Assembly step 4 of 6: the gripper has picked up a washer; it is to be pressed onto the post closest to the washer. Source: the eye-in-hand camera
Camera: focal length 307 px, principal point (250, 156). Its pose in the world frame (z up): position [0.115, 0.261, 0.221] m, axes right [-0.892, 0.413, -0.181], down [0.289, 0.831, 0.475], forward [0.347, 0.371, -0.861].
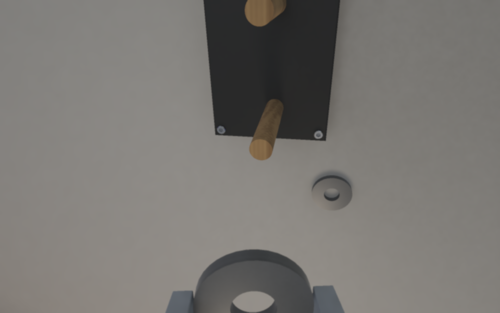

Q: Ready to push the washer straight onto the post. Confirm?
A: No. Tilt the washer's back end 10 degrees to the left and 9 degrees away from the viewer, pivoting on its leading end. Shift the washer 10.6 mm to the left and 4.1 mm toward the viewer. Then guide it straight on.

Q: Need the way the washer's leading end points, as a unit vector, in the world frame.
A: [0.23, 0.03, -0.97]

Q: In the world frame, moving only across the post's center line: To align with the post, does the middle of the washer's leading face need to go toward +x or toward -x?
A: +x

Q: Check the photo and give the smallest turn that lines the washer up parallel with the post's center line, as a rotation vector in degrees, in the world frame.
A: [-2, 13, 0]
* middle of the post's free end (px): (260, 150)
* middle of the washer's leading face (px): (253, 295)
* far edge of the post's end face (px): (258, 159)
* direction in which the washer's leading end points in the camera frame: [-0.02, -0.37, 0.93]
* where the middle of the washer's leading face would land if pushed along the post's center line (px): (279, 162)
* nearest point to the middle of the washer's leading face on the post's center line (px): (219, 275)
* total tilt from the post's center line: 13 degrees
